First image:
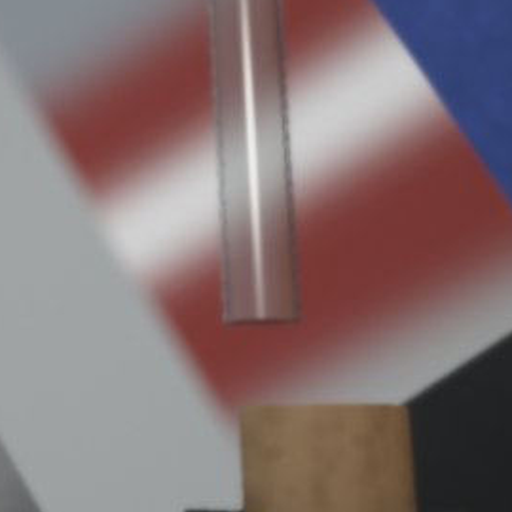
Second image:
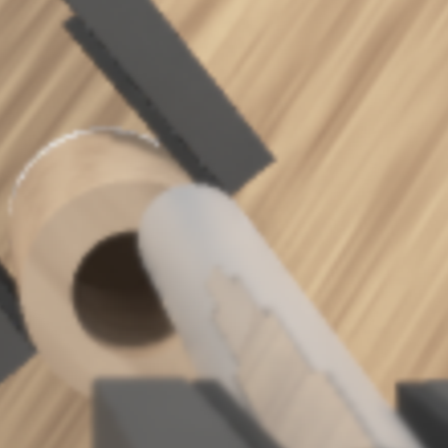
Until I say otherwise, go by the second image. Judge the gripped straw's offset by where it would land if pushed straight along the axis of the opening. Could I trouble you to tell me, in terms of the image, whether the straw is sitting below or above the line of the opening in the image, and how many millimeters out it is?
Above, 8.2 mm
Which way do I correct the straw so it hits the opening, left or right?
left
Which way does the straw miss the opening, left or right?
right
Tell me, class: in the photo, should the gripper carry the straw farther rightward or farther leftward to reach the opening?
It should carry it farther leftward.
